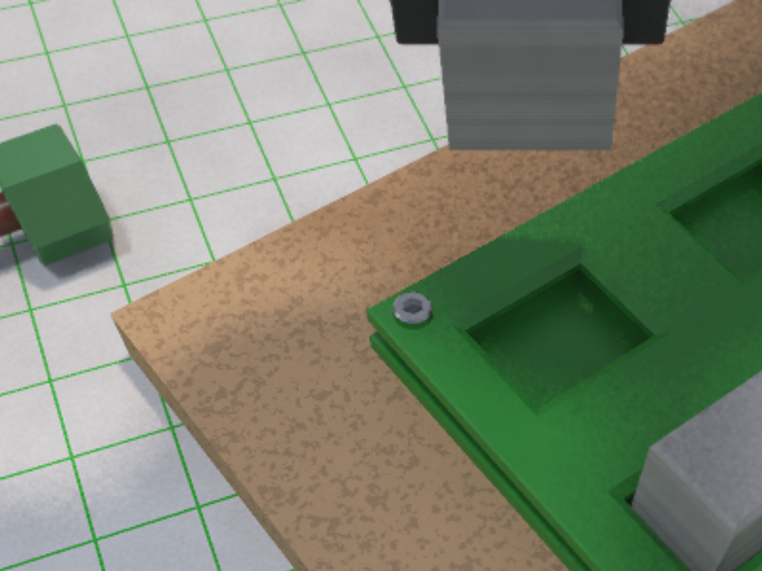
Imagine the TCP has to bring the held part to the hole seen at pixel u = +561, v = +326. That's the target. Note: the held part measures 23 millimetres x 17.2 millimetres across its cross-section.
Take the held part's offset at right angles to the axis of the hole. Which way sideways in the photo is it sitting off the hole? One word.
left
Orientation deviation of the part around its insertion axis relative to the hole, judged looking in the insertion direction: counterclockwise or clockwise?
clockwise
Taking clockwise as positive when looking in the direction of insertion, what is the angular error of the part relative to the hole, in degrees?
38.7°
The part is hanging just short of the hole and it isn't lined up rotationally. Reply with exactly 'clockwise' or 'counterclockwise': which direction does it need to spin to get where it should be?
counterclockwise
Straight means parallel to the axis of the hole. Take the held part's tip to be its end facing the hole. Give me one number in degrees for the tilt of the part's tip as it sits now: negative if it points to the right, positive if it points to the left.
-3.3°
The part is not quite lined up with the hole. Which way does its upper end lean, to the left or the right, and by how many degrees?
To the left, 3.3°
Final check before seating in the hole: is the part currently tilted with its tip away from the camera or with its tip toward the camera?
It is tilted with its tip 5.0° away from the camera.
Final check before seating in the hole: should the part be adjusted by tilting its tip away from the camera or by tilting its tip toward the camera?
It should be adjusted by tilting its tip 5.0° toward the camera.
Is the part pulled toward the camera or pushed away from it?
pushed
